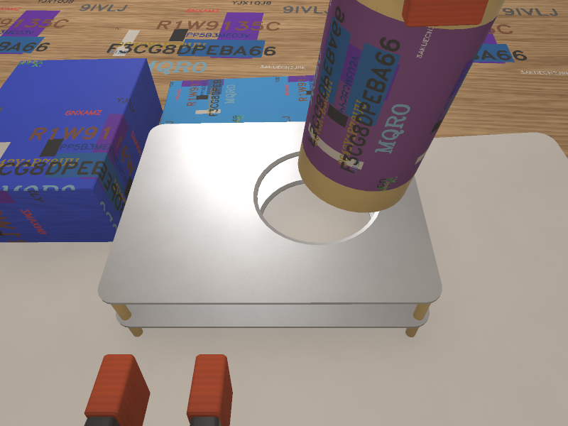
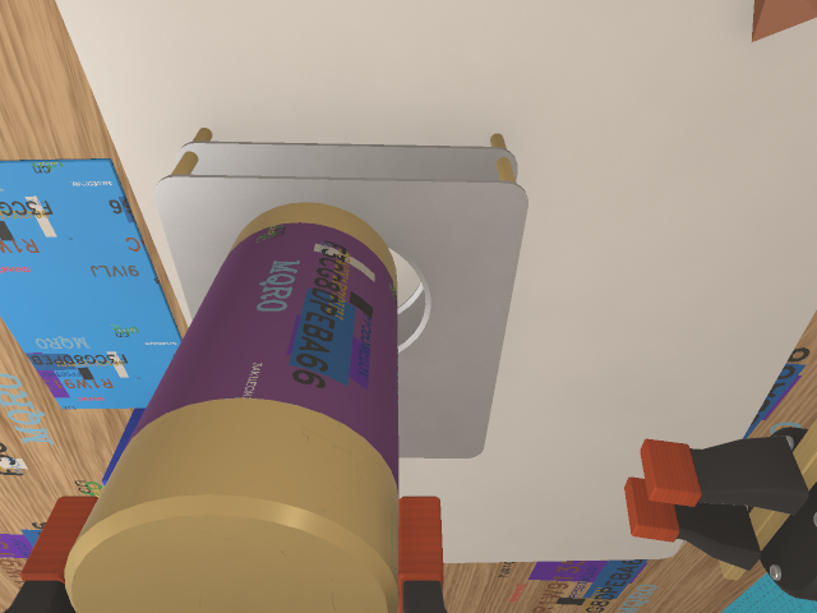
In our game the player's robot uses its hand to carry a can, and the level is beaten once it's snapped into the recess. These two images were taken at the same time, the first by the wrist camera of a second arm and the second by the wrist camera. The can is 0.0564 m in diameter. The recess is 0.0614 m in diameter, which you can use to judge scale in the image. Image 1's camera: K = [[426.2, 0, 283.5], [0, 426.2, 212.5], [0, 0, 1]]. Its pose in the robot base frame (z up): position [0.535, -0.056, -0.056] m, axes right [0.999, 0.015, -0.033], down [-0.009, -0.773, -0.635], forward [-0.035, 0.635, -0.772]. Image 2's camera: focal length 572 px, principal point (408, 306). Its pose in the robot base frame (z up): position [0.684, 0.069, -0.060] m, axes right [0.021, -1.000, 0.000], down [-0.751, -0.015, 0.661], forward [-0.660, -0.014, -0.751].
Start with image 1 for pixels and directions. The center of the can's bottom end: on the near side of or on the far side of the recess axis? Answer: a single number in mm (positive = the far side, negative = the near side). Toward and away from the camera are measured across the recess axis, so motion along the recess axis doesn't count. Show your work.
Image 1: leading end at (352, 171), recess at (317, 192)
Image 2: leading end at (314, 278), recess at (342, 304)
Let g be the gap along the axis, d the offset away from image 1's camera, and s the offset to the right in image 1
s ≈ 16.8 mm
In image 1 it looks 11.4 mm out along the axis: 0.67 g + 0.74 d - 0.04 s = 11.4
In image 2 it looks -10.7 mm across the axis (right is positive): -1.0 d - 0.03 s = -10.7
Solving: g = 6.8 mm, d = 10.2 mm
So: +10.2
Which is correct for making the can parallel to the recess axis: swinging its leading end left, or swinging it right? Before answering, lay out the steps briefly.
Leading end at (352, 171)
50 mm back along its center line: (381, 88)
If it were straight, that would be at (362, 86)
The difference has a component of 18.4 px right
At about 2.43 px/mm, that's 18.4 / 2.43 = 7.6 mm
Its back end leans asin(7.6 / 50) = 9° that way, so its leading end points left
So: right
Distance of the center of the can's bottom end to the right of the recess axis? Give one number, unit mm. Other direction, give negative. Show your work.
Leading end at (352, 171), recess at (317, 192)
Gap along the axis ≈ 6.9 mm
Pushed straight in, it lands at (350, 181)
Its miss has a component of 32.7 px right
Scale that way ≈ 1.95 px/mm
Offset = 32.7 / 1.95 = 16.8 mm
So: +16.8
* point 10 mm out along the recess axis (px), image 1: (317, 179)
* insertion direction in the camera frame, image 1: [0.03, 0.63, 0.77]
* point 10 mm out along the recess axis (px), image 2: (340, 323)
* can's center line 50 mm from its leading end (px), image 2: (291, 371)
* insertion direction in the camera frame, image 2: [0.00, -0.66, 0.75]
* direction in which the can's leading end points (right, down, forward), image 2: [-0.02, -0.54, 0.84]
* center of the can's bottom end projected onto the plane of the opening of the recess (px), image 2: (316, 265)
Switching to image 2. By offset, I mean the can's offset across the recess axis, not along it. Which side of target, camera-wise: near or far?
Near.
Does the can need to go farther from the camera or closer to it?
Farther from the camera, by 16.0 mm.
